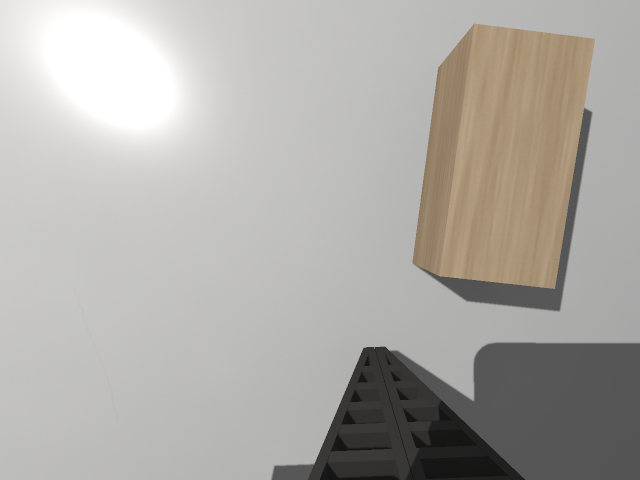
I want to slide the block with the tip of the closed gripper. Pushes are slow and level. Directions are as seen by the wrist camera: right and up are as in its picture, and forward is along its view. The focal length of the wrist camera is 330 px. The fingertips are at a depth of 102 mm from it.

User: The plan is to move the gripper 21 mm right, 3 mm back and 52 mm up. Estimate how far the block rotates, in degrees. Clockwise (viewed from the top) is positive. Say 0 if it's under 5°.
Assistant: 11
